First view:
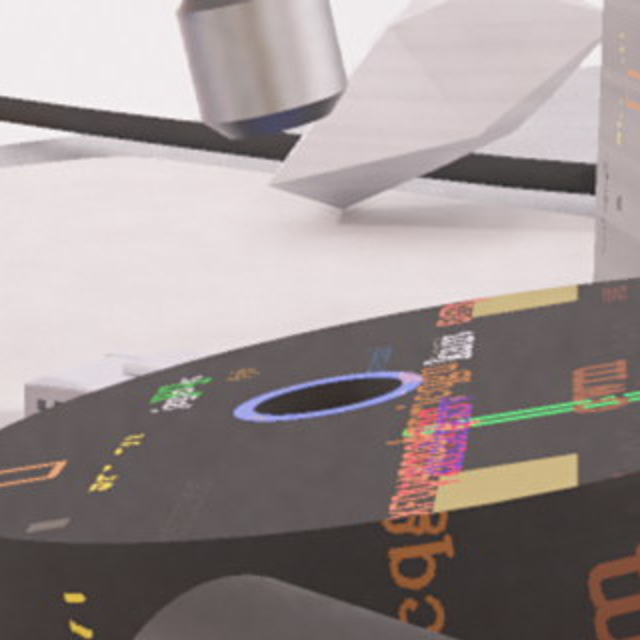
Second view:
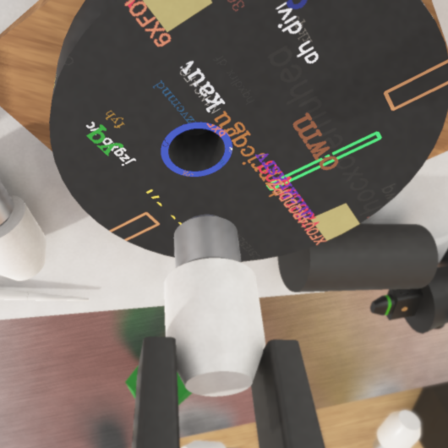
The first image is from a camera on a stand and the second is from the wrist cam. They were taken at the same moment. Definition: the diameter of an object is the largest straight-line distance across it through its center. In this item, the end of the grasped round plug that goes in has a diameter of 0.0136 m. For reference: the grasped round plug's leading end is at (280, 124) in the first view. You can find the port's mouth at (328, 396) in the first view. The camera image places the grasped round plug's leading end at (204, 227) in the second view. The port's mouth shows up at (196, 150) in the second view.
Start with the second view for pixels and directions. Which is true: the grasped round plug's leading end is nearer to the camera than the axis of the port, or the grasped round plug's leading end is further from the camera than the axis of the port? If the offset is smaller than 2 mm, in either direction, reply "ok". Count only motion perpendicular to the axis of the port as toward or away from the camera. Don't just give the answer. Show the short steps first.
The second view: tip at (204, 227), port at (196, 150)
The first view: tip at (280, 124), port at (328, 396)
Let g be the gap along the axis, d the offset away from the second view's camera, and s the offset to the right in the second view
s ≈ 0.0 mm
In the second view it looks 16.7 mm out along the axis: 0.67 g + 0.75 d = 16.7
In the first view it looks 24.8 mm out along the axis: 0.98 g - 0.15 d - 0.1 s = 24.8
Solving: g = 25.3 mm, d = -0.3 mm
So: ok
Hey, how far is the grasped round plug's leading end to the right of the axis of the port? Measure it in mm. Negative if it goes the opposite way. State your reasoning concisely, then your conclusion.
Tip at (204, 227), port at (196, 150)
Gap along the axis ≈ 25.2 mm
Pushed straight in, it lands at (196, 150)
Its miss has a component of 0.1 px to the right
Scale that way ≈ 4.08 px/mm
Offset = 0.1 / 4.08 = 0.0 mm
So: 0.0
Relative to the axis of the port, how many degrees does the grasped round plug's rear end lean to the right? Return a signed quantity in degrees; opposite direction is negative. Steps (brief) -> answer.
Tip at (204, 227)
30 mm back along its center line: (216, 358)
If it were straight, that would be at (218, 353)
The difference has a component of 2.3 px to the left
At about 5.48 px/mm, that's 2.3 / 5.48 = 0.4 mm
Its rear end leans asin(0.4 / 30) = 1° that way, so its tip points to the right
So: -1
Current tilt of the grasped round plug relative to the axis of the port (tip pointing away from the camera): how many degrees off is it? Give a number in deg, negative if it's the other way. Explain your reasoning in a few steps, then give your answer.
If it were straight, the grasped round plug would be seen about 50° from end-on
It's seen about 54° from end-on
Its rear end leans 54 - 50 = 4° further from the camera, so its tip points nearer to the camera
So: -4
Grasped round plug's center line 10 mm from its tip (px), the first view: (254, 15)
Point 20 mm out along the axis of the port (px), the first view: (289, 182)
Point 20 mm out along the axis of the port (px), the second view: (202, 210)
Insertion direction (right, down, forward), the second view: [-0.04, -0.76, 0.65]
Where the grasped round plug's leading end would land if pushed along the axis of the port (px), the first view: (329, 396)
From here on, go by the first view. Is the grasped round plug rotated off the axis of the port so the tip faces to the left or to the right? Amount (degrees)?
Right, 3 degrees
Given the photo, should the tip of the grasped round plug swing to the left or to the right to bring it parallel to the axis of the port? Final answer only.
Left
